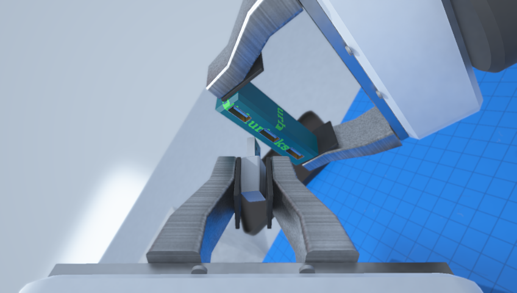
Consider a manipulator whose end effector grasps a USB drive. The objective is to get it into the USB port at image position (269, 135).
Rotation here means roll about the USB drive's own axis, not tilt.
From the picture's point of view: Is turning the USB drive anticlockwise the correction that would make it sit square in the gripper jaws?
no
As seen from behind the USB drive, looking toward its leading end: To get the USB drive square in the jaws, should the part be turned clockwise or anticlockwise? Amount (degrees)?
16.0° clockwise
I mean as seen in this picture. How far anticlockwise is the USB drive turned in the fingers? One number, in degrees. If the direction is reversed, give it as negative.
16.0
